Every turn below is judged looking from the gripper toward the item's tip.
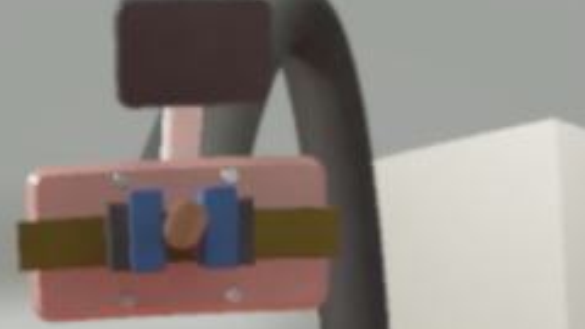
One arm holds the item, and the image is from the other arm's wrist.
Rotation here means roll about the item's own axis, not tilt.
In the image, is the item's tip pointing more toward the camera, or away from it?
Toward
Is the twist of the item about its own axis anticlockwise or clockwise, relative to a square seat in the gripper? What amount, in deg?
Anticlockwise, 25°
